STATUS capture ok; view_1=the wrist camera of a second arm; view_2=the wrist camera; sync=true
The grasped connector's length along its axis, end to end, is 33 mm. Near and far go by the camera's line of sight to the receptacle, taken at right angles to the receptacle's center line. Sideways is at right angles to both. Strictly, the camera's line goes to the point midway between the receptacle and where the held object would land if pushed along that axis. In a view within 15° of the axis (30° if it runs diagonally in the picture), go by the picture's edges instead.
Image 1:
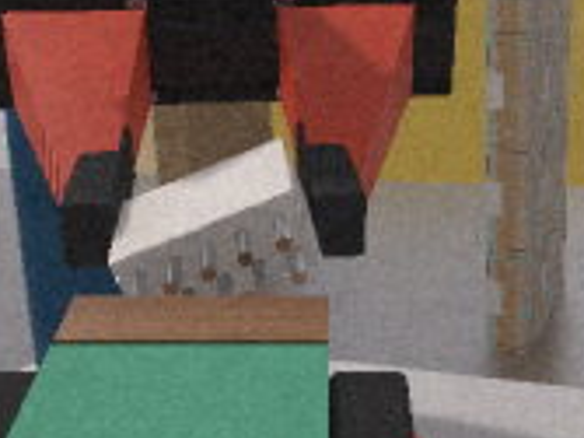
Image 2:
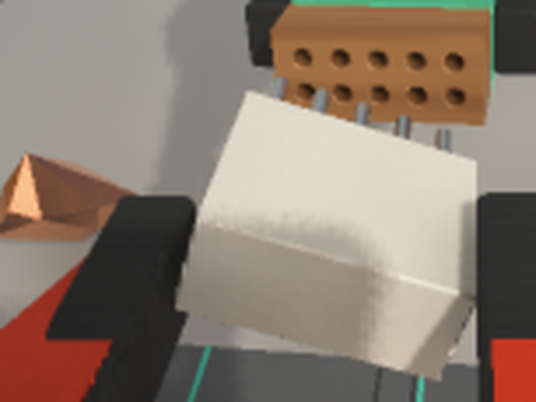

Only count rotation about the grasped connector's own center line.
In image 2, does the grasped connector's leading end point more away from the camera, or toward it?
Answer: Away
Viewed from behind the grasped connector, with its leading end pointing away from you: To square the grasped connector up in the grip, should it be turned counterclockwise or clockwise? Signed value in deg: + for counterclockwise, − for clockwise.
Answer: 20.8
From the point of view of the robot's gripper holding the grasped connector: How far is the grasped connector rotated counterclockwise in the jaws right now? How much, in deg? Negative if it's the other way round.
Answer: -20.8
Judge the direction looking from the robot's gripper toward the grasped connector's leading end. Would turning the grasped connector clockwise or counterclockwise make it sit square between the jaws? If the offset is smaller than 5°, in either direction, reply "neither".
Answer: Counterclockwise
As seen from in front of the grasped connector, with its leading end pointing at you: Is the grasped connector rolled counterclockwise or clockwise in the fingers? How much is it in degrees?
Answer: 20.8° counterclockwise
